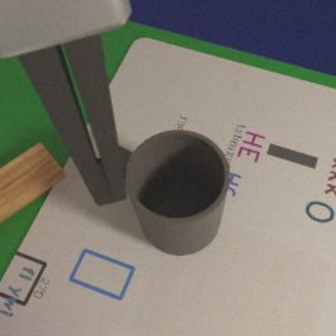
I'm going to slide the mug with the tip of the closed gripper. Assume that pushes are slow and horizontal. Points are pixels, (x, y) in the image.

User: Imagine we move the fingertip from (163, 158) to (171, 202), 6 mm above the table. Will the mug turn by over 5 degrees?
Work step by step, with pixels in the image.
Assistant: In the image, it goes mostly down.
The center of mass is at (172, 197). Projected to the push's height, it's at (174, 210).
The push's line passes through the center of mass.
Pushing down, through the center of mass, slides it with almost no turn.
Answer: No.
